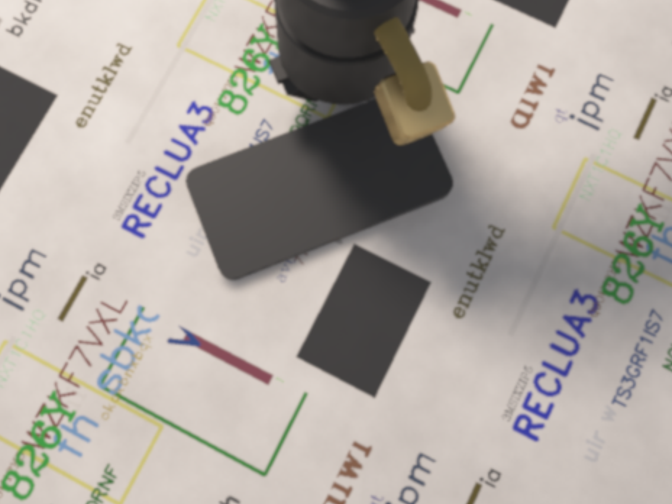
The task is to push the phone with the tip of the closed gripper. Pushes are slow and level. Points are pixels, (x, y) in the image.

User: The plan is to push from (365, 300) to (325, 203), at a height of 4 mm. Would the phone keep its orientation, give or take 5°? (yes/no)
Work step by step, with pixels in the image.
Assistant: In the image, it goes mostly up.
The center of mass is at (319, 183).
The push's line passes through the center of mass.
Pushing up, through the center of mass, slides it with almost no turn.
Answer: yes
